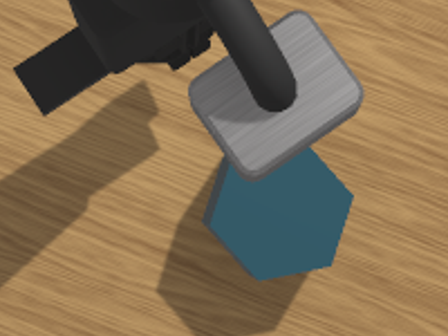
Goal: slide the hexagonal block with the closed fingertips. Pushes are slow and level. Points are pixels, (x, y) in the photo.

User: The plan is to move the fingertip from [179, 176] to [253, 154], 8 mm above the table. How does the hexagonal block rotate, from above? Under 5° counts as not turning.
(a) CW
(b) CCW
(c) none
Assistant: a
